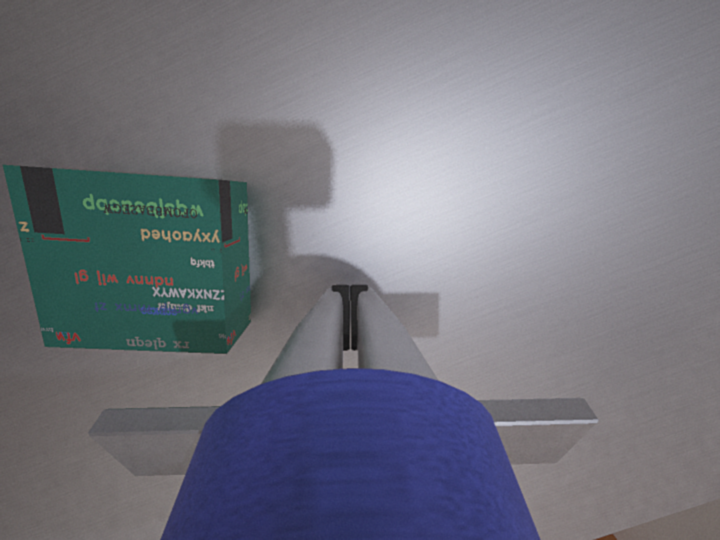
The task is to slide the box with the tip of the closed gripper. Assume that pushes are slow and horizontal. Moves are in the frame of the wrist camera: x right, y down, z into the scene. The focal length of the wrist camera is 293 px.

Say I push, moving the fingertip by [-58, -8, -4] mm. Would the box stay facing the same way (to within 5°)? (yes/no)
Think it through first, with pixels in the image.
The push goes from [349, 292] to [198, 272].
In the image, it goes mostly left.
The center of mass is at [152, 259]. Projected to the push's height, it's at [134, 265].
The push's line passes through the center of mass.
Pushing left, through the center of mass, slides it with almost no turn.
Answer: yes

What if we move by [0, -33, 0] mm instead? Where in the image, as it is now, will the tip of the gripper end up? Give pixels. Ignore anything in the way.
[349, 208]
